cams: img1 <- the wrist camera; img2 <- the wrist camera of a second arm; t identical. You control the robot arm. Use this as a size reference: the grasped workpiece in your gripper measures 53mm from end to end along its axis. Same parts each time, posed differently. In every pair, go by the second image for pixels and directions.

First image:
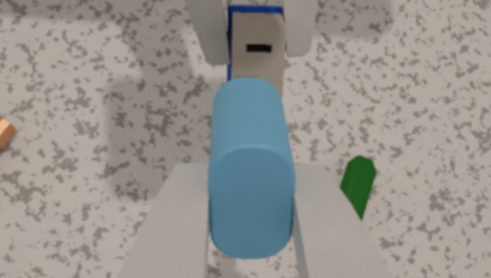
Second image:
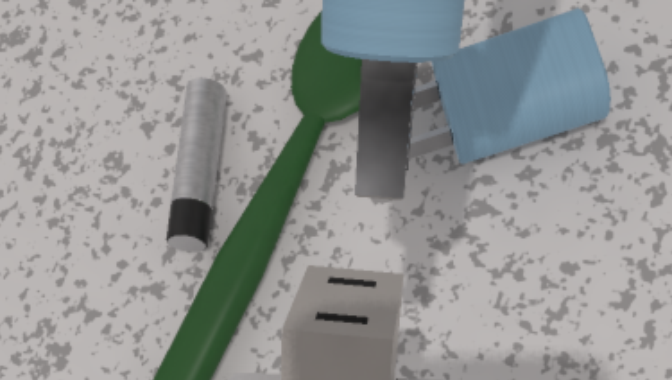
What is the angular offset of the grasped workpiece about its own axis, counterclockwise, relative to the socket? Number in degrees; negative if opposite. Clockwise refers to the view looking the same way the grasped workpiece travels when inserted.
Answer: 1
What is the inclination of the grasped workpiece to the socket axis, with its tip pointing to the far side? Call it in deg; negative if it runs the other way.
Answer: 0
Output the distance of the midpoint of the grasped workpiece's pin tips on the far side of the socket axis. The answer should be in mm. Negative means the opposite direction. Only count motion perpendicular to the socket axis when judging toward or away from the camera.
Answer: 2
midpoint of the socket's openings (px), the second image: (347, 299)
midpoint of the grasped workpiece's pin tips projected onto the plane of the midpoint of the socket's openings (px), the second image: (374, 294)
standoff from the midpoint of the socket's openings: 16 mm

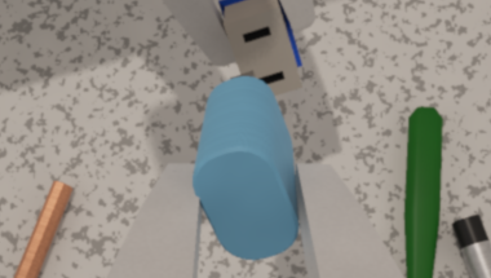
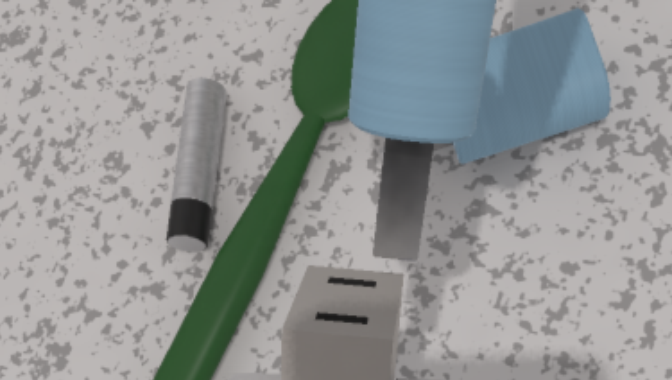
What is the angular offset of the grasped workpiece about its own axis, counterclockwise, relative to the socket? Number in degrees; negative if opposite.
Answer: 3
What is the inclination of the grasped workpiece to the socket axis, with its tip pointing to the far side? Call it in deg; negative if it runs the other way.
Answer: 0
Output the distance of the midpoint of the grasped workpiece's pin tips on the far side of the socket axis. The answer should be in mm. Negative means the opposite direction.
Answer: 7
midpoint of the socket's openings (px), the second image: (347, 299)
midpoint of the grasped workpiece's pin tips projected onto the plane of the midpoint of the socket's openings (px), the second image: (392, 283)
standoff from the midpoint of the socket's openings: 6 mm

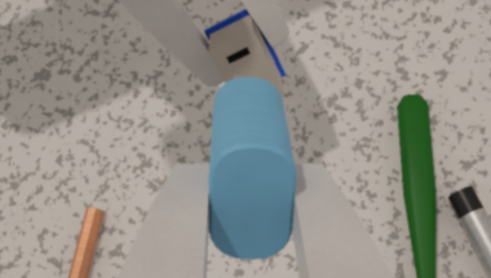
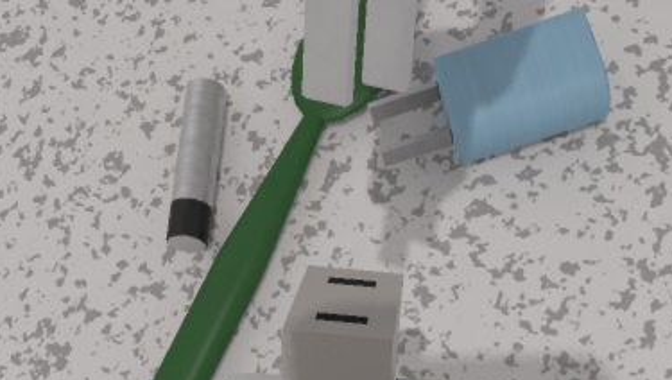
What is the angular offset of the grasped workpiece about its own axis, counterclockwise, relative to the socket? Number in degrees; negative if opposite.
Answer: -28
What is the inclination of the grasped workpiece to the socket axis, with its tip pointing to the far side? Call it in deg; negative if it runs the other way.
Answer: -1
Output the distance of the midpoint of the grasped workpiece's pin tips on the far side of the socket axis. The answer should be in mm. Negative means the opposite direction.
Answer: -3
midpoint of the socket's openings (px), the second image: (347, 299)
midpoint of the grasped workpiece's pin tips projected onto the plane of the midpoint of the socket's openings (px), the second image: (346, 306)
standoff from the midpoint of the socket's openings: 28 mm

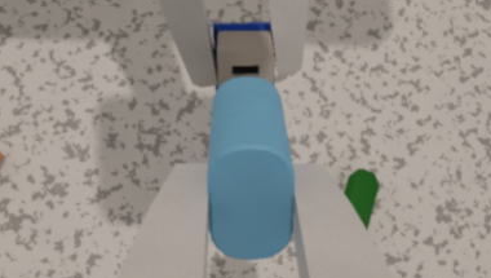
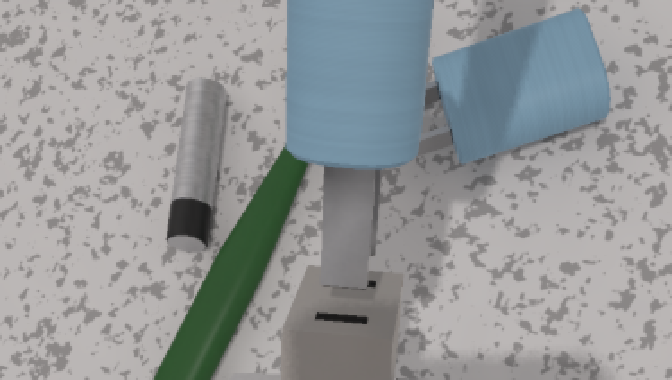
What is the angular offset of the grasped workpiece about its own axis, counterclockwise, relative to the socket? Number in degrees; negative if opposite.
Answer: 0
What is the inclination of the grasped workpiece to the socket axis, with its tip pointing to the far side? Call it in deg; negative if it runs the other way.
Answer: 0
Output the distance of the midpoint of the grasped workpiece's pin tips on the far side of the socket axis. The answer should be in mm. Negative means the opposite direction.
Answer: 0
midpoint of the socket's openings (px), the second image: (347, 299)
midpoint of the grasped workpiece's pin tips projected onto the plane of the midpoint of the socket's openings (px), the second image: (347, 299)
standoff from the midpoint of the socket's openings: 5 mm
